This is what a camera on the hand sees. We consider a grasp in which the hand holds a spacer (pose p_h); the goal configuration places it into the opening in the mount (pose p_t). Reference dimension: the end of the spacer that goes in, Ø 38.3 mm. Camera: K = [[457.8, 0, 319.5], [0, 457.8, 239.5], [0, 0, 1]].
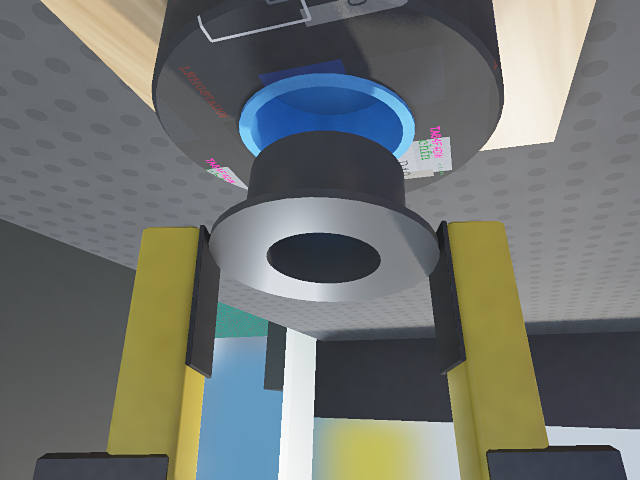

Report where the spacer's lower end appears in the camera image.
(327, 182)
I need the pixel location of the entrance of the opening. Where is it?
(326, 137)
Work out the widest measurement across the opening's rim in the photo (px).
153 px
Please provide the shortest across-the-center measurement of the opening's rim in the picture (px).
87 px
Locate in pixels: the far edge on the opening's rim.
(325, 173)
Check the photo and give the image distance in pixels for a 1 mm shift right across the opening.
3.9
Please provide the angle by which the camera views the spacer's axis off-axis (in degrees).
54°
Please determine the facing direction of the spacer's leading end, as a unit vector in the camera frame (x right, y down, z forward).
[0.05, -0.88, 0.48]
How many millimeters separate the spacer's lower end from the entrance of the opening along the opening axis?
13 mm
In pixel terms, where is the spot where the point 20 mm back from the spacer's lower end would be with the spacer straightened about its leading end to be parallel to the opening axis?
(324, 258)
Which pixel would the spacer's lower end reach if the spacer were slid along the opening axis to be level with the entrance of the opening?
(328, 140)
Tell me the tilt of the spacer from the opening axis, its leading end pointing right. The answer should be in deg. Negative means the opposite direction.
1
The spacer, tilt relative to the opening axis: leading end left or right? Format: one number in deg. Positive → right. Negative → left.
1
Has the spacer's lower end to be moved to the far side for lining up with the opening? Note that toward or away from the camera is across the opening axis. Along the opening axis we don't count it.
No
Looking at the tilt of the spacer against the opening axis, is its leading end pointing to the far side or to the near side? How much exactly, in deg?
Far side, 8°
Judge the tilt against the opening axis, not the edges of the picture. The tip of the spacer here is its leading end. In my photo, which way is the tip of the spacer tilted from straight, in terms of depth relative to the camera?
Away from the camera
